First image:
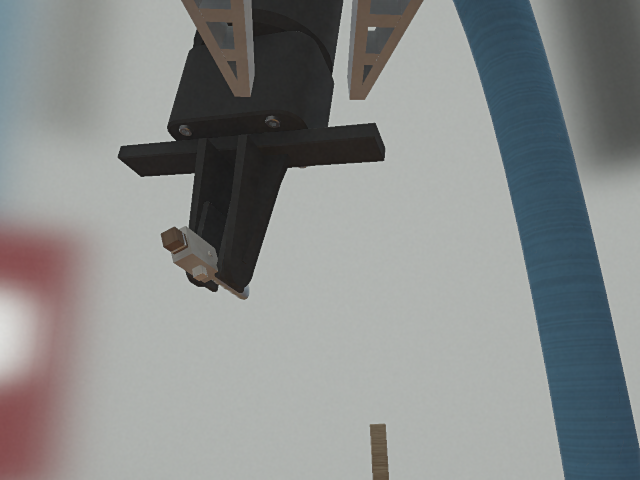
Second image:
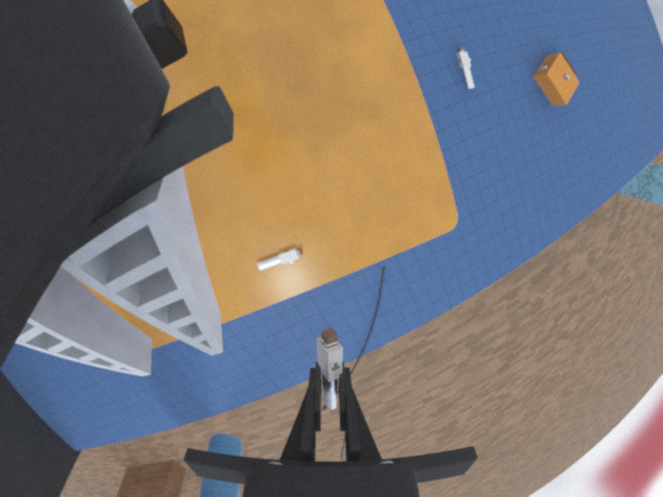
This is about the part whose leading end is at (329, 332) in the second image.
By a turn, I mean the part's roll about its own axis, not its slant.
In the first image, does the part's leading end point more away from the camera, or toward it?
Toward
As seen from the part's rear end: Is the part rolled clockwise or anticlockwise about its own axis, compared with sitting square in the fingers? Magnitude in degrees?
28 degrees clockwise
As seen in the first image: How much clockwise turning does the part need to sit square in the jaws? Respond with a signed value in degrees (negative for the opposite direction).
28
